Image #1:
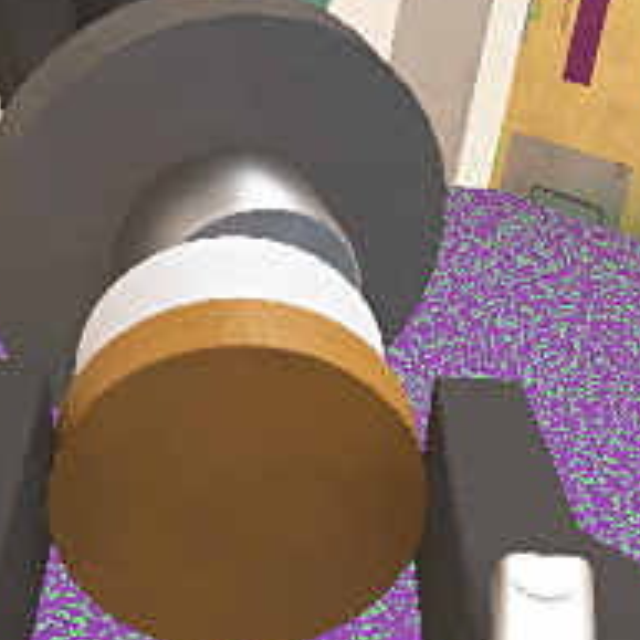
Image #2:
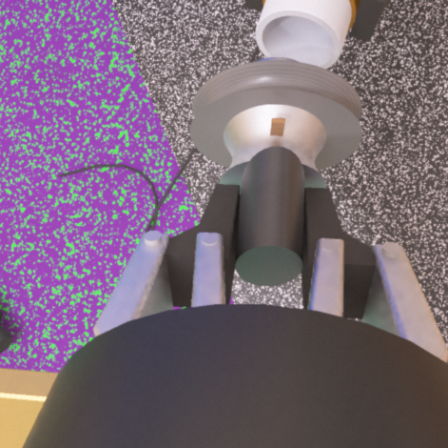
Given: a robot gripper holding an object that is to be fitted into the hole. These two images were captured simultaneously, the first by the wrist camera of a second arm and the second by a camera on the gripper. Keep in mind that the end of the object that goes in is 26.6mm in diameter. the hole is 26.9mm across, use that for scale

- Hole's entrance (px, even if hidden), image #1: (229, 375)
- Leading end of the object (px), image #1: (251, 309)
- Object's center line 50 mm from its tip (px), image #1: (154, 132)
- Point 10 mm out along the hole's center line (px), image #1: (226, 327)
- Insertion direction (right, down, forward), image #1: [-0.03, 0.59, -0.81]
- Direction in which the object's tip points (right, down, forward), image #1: [0.21, 0.60, -0.77]
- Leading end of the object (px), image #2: (276, 80)
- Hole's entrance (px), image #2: (297, 44)
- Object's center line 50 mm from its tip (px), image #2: (270, 211)
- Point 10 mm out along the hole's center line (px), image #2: (289, 66)
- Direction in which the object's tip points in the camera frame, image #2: [0.07, -0.95, 0.30]
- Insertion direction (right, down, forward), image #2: [0.30, -0.92, 0.25]
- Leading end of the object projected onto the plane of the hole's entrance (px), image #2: (288, 44)
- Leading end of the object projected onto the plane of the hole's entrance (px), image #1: (258, 384)
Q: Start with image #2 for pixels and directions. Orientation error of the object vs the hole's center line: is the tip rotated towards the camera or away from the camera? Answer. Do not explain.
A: Away
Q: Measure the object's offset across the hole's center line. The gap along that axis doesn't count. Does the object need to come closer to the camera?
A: Yes.
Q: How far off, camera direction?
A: 1.4 mm too far from the camera.
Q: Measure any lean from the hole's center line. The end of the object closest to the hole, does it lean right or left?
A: It leans left.
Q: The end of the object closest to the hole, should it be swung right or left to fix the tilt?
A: It should be swung right.
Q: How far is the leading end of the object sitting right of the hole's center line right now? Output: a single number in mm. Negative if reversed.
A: -2.9
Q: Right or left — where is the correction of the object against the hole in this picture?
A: Right
